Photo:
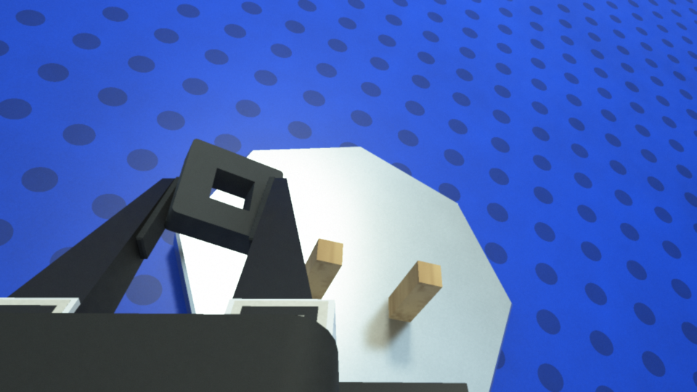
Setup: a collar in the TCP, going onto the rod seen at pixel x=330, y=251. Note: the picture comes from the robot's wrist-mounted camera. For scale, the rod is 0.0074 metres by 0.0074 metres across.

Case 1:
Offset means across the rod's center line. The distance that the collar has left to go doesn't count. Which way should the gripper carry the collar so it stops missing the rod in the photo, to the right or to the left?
It should carry it to the right.
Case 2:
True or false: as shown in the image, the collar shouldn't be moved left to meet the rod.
True
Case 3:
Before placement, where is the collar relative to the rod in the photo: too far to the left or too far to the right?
It's too far to the left.
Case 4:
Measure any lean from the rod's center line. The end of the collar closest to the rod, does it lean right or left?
It leans left.
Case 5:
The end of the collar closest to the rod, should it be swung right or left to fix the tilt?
It should be swung right.
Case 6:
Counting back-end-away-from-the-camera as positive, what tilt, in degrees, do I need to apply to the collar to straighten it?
-5 degrees
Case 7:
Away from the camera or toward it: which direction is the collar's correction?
Away from the camera.
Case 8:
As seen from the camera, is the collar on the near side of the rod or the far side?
near
